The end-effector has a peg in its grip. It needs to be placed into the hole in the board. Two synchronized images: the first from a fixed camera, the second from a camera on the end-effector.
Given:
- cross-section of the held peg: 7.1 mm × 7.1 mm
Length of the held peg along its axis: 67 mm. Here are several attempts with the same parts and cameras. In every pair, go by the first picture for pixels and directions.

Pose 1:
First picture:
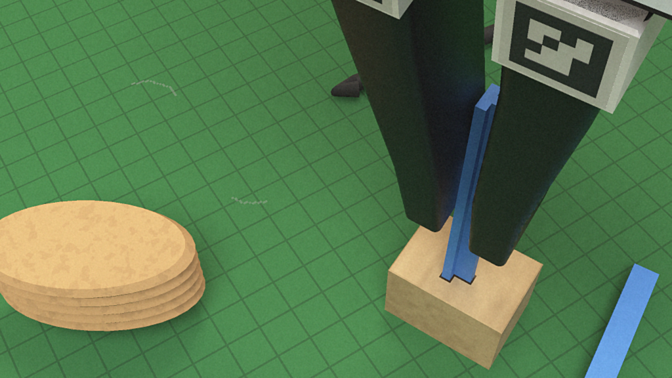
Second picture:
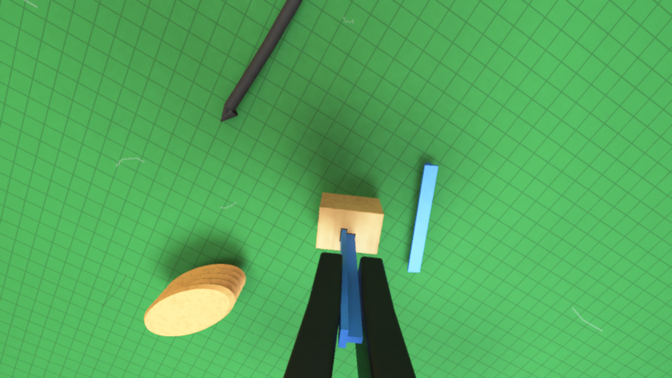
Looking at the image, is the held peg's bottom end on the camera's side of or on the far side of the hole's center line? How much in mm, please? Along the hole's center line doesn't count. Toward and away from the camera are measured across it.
0.0 mm
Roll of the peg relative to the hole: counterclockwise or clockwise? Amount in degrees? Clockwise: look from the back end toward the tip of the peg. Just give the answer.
0 degrees
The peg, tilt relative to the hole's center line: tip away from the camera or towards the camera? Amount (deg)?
0 degrees

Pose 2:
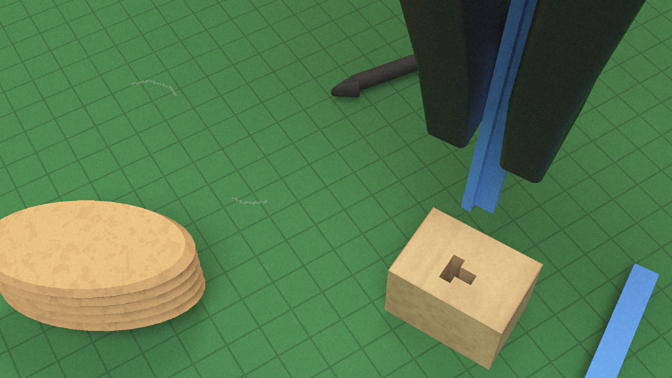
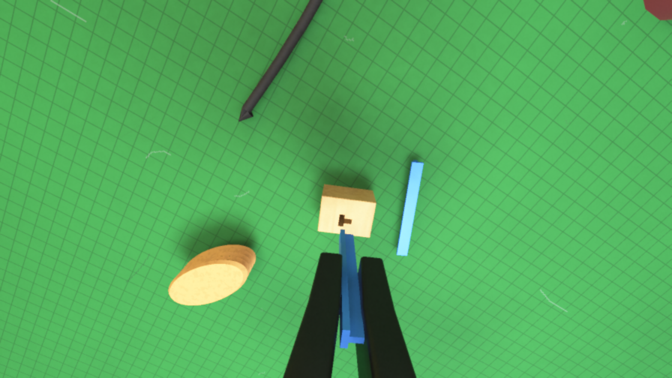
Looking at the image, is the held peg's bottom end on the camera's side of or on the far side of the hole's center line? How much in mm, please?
4.1 mm to the far side
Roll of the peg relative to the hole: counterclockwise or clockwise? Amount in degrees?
1 degree counterclockwise
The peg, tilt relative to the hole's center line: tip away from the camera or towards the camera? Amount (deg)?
0 degrees
